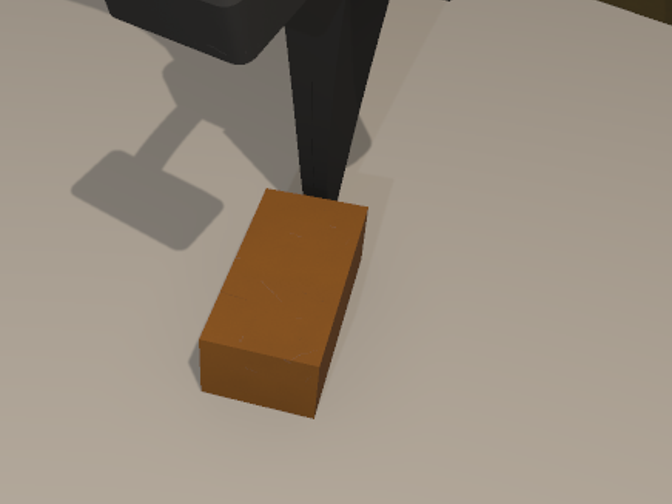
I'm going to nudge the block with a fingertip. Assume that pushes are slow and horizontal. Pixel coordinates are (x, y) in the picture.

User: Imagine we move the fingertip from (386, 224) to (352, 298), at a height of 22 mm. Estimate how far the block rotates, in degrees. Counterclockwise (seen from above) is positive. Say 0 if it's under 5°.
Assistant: 0
